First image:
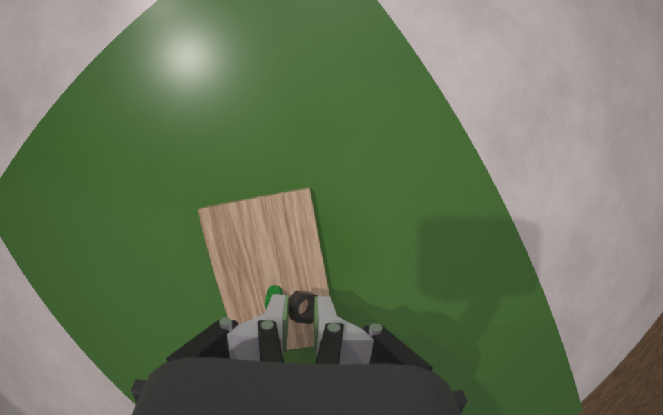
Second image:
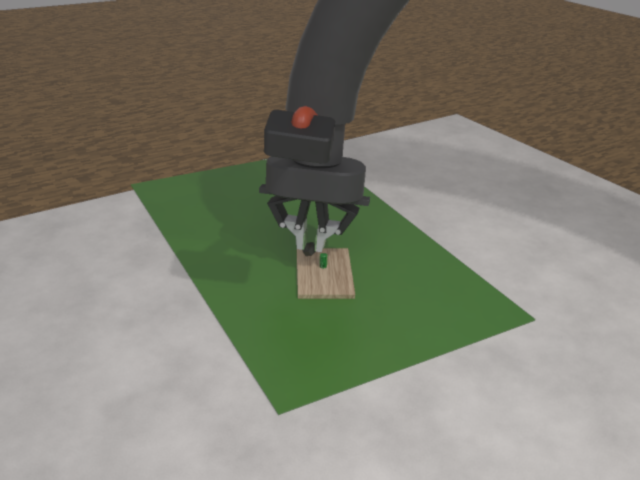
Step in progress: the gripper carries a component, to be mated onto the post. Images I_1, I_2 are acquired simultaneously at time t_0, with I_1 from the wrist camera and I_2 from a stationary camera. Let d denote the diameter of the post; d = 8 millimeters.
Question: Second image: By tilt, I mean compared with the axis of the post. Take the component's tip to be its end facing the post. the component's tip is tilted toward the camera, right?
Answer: no

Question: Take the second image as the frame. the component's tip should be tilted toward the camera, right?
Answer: yes

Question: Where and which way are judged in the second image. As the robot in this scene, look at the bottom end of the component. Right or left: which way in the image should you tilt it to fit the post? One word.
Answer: left

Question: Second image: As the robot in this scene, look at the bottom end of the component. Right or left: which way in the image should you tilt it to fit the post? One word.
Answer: left

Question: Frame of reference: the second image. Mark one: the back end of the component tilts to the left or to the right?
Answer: left

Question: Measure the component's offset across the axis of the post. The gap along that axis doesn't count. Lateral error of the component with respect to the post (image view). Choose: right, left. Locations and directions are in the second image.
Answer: Left

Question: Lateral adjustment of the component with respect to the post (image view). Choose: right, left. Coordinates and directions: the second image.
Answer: Right

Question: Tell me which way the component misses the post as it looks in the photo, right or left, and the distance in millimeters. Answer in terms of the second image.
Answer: Left, 12 millimeters
